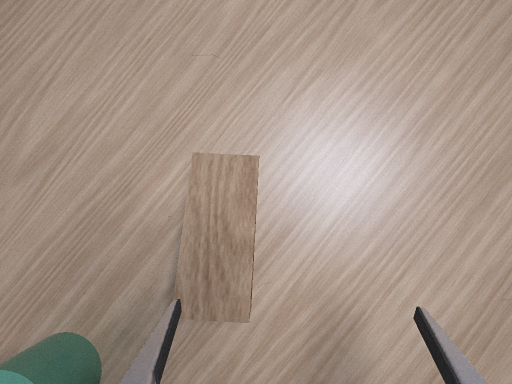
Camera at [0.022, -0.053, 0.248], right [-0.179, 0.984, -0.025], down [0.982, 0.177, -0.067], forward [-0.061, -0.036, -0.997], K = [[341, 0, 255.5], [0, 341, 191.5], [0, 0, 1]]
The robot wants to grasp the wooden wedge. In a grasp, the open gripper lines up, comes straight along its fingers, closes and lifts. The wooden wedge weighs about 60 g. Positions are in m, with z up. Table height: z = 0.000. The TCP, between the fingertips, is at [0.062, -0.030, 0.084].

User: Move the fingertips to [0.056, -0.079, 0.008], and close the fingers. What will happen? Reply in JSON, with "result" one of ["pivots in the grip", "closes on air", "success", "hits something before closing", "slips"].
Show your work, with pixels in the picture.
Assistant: Open fingertips: [141, 253] and [297, 257]
Their height above the table: 0.008 m
Way in: clear.
The fingers overlap it by 0.027 m from their tips.
Width at the pads: 0.048 m
Once gripped, the pads press on it head-on.
Weight: about 60 g
Center of mass: [218, 252]
The pads can hold that.
Answer: {"result": "success"}

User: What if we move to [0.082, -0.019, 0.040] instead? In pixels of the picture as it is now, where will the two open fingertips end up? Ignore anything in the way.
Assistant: [211, 322] and [396, 328]

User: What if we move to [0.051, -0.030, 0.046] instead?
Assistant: [200, 268] and [388, 274]

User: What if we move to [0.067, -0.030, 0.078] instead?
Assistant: [182, 312] and [407, 319]

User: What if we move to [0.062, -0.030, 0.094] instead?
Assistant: [176, 310] and [424, 318]

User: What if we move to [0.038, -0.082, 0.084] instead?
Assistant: [85, 233] and [312, 239]

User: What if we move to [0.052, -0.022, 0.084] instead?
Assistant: [201, 286] and [434, 292]

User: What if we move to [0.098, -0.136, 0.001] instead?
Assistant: [56, 296] and [207, 300]
